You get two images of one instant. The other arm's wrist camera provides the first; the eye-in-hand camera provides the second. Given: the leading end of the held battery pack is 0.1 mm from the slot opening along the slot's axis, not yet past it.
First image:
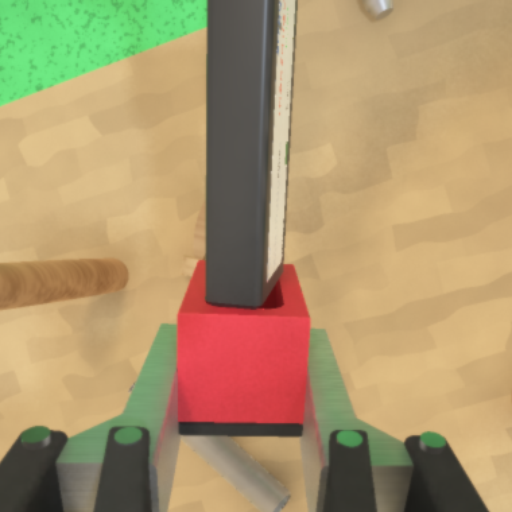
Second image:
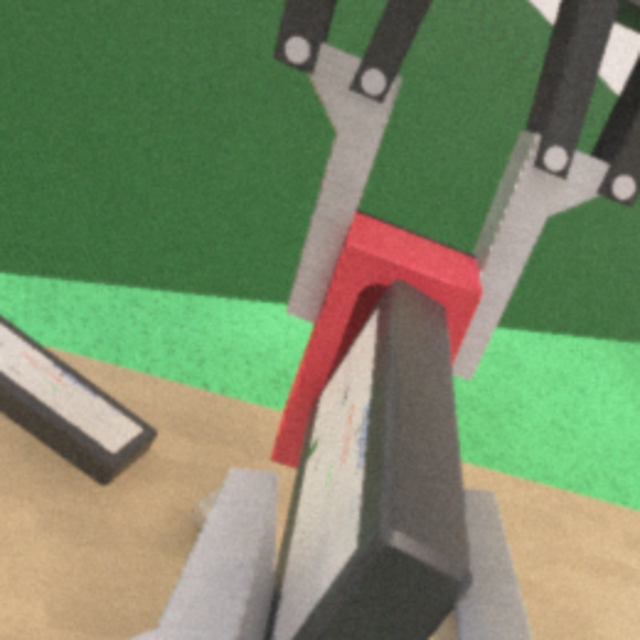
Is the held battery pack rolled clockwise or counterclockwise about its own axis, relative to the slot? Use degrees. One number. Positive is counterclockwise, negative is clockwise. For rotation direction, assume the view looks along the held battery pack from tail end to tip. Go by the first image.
-12
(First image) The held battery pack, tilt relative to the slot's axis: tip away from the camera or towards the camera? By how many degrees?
0°
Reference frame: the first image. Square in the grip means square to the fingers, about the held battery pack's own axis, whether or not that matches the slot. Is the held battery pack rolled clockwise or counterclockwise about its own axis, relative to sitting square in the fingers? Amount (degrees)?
clockwise, 27°
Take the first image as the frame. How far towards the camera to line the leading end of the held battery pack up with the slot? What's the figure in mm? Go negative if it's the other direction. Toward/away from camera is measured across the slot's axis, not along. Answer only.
-4.5
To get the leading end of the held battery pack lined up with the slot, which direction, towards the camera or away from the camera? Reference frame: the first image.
away
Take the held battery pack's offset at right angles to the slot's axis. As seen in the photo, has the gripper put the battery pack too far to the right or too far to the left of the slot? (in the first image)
It has put it too far to the right.
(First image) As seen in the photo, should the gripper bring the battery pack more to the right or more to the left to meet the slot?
It should bring it more to the left.
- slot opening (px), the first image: (245, 284)
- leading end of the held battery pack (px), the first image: (248, 288)
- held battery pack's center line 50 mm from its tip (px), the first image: (255, 61)
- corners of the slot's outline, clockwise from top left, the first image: (214, 264), (277, 267), (285, 309), (204, 306)
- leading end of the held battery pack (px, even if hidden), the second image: (377, 360)
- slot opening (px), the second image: (372, 380)
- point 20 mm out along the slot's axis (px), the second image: (369, 421)
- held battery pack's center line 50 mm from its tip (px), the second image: (368, 473)
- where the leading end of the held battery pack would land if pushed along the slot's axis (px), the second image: (377, 360)
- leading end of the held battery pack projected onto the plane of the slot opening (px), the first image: (248, 289)
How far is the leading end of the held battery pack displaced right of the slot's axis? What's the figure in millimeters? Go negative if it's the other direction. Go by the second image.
0.6
